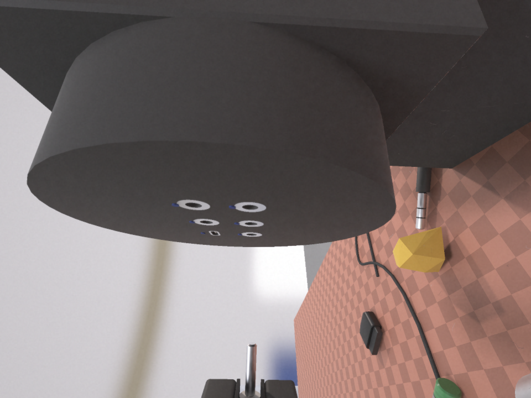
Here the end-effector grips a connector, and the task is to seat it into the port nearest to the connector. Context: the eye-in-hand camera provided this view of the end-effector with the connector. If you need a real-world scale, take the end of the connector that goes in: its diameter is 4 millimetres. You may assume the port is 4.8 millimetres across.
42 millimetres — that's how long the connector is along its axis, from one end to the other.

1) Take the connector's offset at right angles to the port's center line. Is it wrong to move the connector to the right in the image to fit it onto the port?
Yes

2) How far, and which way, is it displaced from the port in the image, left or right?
2.1 mm right

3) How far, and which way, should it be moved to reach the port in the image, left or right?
2.1 mm left
